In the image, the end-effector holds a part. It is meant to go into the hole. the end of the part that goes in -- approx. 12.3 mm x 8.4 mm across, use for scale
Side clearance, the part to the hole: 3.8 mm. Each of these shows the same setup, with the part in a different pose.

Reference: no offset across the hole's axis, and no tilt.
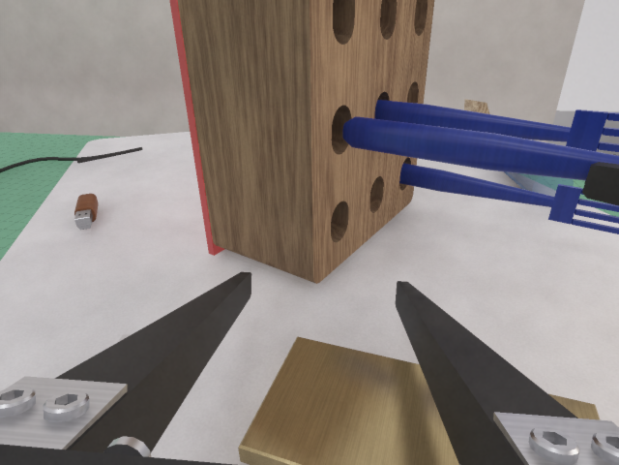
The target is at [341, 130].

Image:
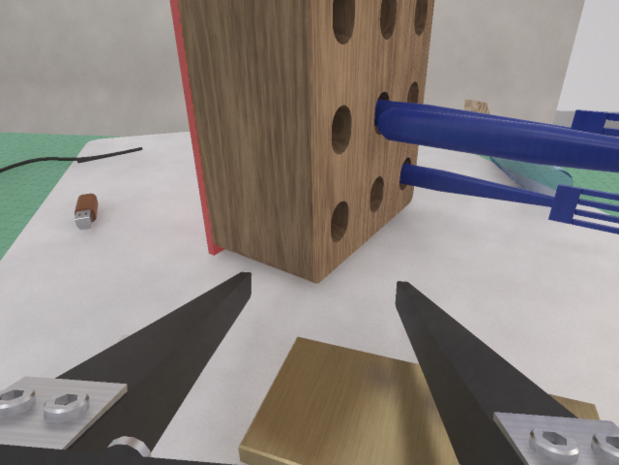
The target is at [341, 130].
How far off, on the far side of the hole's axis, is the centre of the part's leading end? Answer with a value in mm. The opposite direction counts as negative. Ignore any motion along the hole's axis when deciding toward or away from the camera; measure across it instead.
2.6
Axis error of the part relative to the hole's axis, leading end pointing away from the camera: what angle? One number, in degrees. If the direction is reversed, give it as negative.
3.0
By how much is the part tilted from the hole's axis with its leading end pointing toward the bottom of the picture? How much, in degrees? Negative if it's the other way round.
-0.7
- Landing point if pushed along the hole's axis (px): [346, 118]
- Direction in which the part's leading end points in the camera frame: [-0.79, -0.27, 0.55]
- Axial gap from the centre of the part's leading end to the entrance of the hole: 15.6 mm

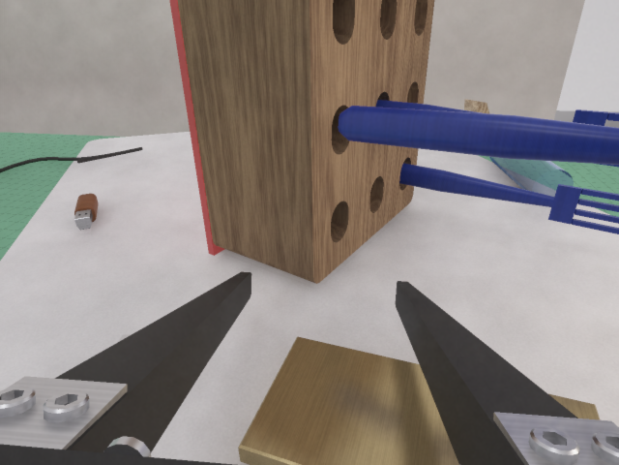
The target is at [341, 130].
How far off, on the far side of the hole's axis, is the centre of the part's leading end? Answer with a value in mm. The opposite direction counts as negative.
-16.4
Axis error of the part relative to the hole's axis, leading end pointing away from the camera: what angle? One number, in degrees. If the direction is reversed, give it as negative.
0.3
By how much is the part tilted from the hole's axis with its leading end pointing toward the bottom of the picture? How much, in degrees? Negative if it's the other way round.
2.2
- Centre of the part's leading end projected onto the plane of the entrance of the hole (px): [321, 119]
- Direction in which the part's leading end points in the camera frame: [-0.83, -0.22, 0.52]
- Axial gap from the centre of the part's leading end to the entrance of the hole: 8.8 mm

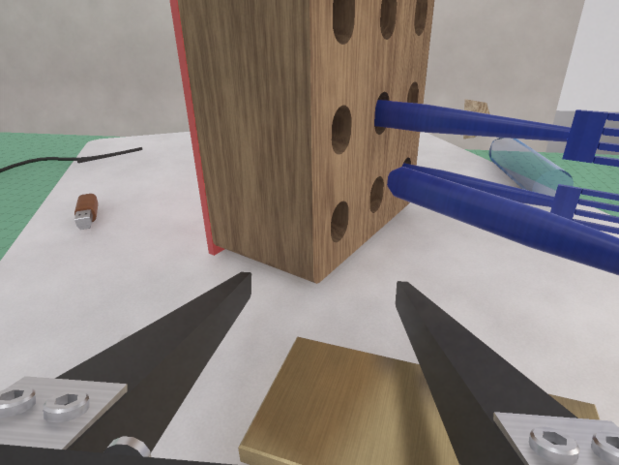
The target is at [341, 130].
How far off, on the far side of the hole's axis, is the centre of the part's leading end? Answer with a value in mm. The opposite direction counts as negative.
5.2
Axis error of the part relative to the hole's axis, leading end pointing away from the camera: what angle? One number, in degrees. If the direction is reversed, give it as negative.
14.2
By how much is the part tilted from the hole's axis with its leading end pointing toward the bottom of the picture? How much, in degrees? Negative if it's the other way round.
-5.5
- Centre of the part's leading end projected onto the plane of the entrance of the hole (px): [340, 169]
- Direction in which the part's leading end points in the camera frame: [-0.65, -0.36, 0.67]
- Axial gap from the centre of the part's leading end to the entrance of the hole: 23.4 mm
